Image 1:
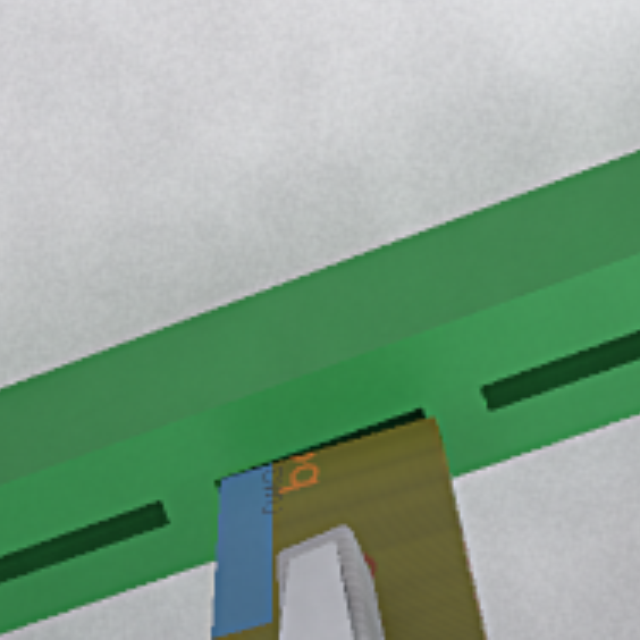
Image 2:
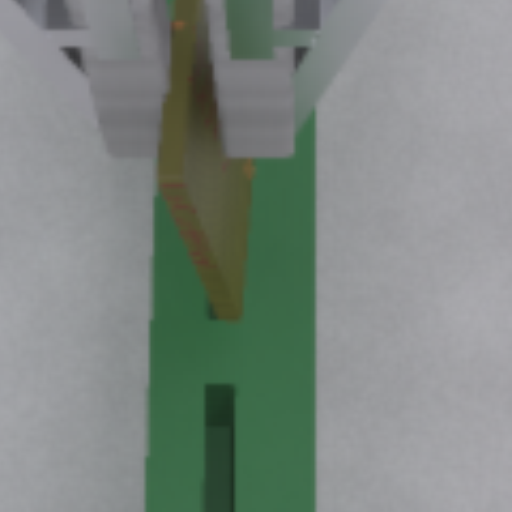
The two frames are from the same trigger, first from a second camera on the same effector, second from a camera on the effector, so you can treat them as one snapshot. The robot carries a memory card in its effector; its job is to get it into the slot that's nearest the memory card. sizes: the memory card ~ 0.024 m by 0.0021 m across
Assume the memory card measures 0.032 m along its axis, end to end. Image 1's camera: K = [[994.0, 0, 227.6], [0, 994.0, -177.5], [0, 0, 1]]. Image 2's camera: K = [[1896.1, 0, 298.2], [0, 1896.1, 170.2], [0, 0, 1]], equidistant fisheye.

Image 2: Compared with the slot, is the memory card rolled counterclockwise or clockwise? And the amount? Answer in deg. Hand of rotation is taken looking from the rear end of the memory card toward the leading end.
3 degrees clockwise

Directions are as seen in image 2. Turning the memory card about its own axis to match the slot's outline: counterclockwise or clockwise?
counterclockwise

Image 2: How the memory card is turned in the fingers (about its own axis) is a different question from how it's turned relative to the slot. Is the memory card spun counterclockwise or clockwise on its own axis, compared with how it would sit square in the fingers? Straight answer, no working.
clockwise

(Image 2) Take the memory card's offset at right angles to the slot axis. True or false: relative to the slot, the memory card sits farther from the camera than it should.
False

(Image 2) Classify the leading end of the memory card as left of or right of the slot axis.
right

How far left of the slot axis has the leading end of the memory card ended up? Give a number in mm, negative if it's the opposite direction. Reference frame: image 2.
-2

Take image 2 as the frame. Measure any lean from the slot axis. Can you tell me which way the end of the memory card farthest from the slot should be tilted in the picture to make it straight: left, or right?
Right

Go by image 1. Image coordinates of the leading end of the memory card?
[329, 455]

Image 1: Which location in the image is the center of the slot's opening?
[321, 456]

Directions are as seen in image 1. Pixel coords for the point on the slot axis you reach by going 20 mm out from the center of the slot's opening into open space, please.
[315, 593]

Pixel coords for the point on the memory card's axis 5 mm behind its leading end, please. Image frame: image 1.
[332, 493]

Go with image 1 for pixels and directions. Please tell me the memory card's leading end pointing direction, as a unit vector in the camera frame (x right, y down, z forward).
[0.04, -0.15, 0.99]

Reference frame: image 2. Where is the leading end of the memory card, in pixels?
[240, 202]

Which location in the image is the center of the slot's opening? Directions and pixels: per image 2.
[224, 199]

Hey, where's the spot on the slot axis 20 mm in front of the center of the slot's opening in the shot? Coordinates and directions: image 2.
[230, 104]

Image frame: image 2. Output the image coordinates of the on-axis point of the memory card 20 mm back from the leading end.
[206, 107]

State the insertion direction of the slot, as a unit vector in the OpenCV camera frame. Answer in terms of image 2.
[-0.07, 0.43, 0.90]

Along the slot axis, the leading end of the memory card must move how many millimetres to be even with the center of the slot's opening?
3 mm

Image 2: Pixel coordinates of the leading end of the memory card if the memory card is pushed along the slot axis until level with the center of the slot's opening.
[239, 215]

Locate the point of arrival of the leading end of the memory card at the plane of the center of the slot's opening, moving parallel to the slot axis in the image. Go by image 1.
[330, 438]

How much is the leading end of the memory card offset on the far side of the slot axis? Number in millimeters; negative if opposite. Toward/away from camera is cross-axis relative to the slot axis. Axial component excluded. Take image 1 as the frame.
-2

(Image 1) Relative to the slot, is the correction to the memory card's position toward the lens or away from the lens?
Away from the lens
